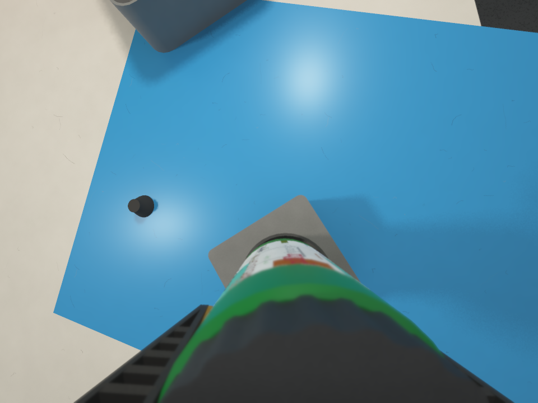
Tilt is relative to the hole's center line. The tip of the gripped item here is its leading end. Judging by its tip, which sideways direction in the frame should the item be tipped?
Right

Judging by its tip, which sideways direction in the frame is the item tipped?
Left

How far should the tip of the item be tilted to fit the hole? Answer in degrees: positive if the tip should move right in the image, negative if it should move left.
+7°

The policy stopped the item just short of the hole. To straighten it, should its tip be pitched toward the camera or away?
Its tip should be pitched toward the camera.
